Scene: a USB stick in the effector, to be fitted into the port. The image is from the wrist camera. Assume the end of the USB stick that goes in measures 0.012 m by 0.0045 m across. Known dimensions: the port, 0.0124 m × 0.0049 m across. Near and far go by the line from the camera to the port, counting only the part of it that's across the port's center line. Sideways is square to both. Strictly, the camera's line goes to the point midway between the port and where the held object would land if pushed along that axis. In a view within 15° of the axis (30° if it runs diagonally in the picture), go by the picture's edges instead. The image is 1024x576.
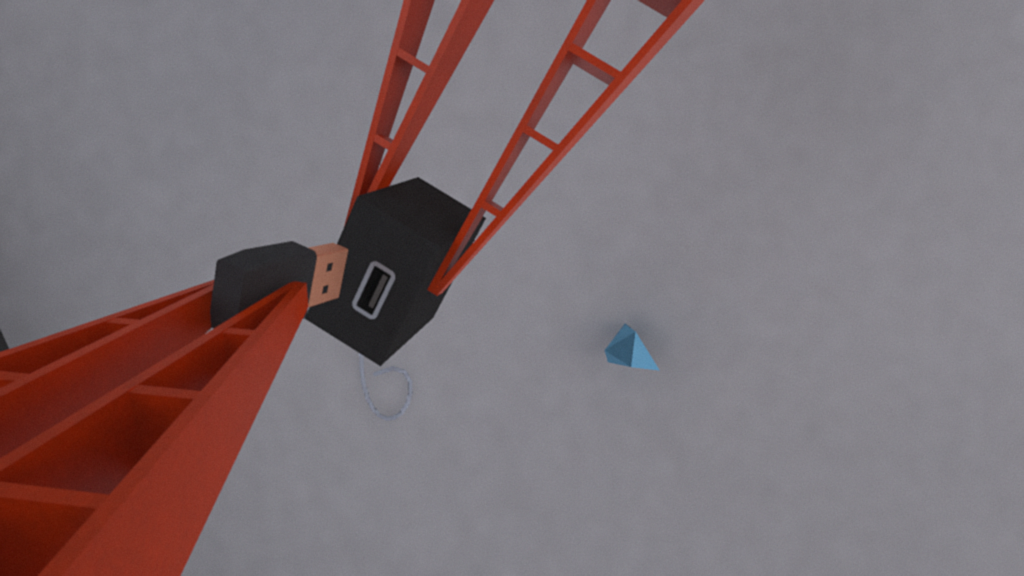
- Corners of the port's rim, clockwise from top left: [374, 264], [391, 275], [372, 315], [355, 305]
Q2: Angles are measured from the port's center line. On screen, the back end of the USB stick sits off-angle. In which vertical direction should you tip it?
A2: Down
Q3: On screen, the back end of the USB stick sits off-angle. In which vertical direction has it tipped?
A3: Up
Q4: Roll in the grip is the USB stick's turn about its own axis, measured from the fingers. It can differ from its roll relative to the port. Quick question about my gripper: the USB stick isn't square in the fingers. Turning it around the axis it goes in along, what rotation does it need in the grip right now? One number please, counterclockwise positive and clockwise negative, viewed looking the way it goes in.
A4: 14°
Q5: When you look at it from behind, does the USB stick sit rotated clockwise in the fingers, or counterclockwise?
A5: clockwise
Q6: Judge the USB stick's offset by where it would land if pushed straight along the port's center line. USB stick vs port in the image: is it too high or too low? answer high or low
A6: high
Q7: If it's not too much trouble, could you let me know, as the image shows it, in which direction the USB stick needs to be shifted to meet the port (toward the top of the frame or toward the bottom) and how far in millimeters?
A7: Toward the bottom of the frame, 8.5 mm
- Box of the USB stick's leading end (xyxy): [323, 242, 348, 298]
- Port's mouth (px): [373, 290]
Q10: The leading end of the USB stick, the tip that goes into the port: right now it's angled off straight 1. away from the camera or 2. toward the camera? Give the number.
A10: 2
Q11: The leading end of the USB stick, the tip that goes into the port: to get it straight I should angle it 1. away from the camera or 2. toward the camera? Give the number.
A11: 1
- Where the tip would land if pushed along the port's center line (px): [361, 256]
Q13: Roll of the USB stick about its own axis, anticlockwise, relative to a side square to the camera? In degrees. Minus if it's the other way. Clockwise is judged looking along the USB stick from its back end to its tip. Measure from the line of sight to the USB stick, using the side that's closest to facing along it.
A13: -33
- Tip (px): [335, 270]
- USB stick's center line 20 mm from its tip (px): [270, 287]
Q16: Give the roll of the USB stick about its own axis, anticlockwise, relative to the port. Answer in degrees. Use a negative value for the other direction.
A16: +13
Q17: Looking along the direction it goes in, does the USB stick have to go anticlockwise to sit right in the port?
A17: No
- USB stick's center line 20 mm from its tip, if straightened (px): [284, 296]
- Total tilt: 10 degrees
